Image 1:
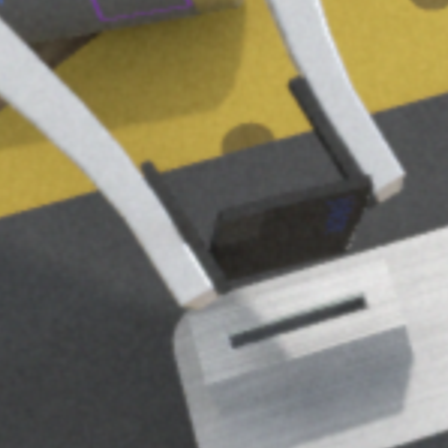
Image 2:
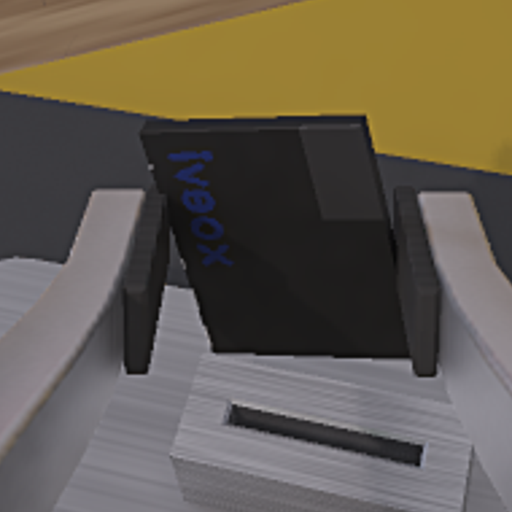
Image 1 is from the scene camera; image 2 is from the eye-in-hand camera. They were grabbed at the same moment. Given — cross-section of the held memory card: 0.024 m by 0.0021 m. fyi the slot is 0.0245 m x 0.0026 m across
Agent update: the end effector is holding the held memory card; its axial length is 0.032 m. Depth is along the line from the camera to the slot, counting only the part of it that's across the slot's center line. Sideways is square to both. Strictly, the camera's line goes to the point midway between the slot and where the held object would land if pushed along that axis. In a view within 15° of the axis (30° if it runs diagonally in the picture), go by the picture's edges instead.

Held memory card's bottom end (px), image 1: (276, 263)
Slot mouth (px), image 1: (297, 320)
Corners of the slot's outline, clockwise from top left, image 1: (227, 335), (362, 294), (366, 306), (230, 347)
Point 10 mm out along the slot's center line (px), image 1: (287, 294)
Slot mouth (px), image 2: (323, 432)
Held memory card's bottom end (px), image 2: (314, 351)
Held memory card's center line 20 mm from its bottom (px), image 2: (275, 213)
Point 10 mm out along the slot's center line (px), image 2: (319, 395)
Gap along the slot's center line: 20.9 mm
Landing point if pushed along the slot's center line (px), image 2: (323, 433)
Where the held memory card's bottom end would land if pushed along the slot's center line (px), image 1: (296, 320)
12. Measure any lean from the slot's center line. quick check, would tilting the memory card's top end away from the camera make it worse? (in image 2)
yes
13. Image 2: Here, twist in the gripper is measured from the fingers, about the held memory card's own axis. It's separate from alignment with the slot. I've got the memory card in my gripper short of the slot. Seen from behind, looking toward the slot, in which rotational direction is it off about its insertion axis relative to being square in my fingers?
Clockwise
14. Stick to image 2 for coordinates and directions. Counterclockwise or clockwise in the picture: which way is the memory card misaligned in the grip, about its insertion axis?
clockwise
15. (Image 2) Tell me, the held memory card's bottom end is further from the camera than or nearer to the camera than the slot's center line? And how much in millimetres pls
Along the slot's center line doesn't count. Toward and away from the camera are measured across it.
Nearer, 0.1 mm
